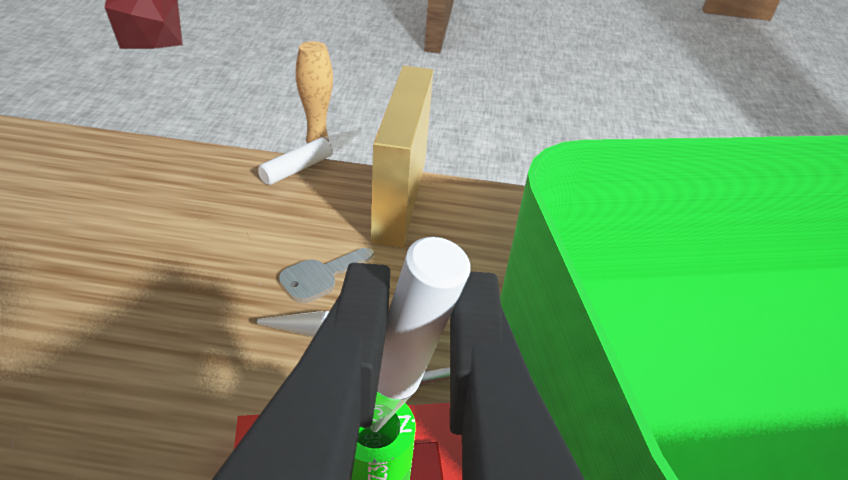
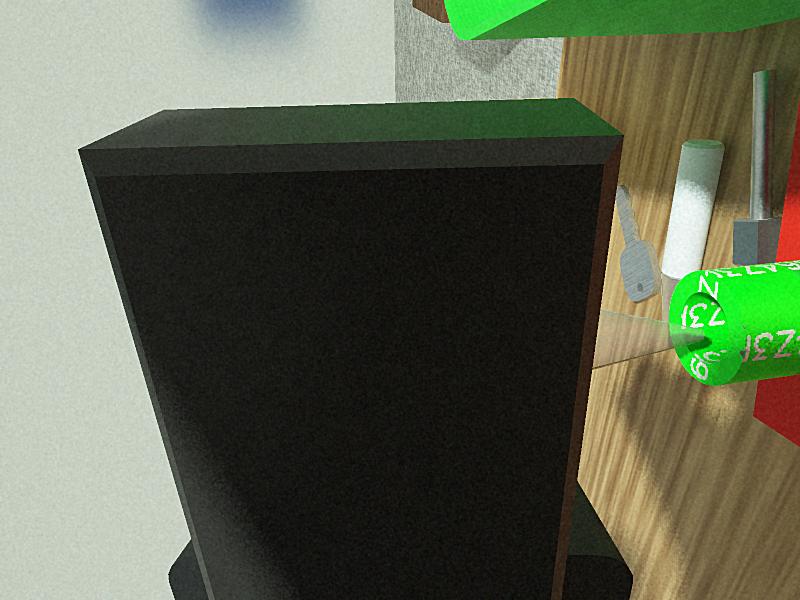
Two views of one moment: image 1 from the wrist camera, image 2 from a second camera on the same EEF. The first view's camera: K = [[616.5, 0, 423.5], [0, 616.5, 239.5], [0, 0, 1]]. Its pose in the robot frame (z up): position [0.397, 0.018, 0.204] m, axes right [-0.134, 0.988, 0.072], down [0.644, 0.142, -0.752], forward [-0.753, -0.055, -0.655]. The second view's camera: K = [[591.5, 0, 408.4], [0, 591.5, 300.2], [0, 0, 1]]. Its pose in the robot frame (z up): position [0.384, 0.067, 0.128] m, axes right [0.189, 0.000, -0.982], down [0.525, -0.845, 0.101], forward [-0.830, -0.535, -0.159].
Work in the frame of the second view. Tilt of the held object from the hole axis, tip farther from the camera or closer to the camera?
Farther

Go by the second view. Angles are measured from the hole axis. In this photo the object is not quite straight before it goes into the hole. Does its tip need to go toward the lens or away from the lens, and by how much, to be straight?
Toward the lens, 10°

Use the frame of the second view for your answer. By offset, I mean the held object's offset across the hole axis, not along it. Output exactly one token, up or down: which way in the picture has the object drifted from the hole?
down

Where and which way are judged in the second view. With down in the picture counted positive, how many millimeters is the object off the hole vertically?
1.2 mm
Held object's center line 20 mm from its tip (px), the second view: (608, 337)
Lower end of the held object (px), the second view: (699, 334)
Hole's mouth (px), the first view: (375, 425)

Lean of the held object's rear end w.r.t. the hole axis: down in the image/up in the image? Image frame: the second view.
Up
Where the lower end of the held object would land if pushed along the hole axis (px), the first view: (374, 432)
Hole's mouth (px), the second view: (703, 328)
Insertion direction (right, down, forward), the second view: [0.98, -0.10, 0.16]
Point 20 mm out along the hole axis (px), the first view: (377, 380)
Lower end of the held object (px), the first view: (374, 427)
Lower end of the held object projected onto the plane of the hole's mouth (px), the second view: (710, 333)

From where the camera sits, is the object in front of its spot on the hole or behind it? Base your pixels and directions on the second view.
in front
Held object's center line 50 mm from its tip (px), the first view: (415, 322)
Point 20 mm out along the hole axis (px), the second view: (603, 340)
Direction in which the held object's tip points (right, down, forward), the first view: [-0.22, 0.65, 0.72]
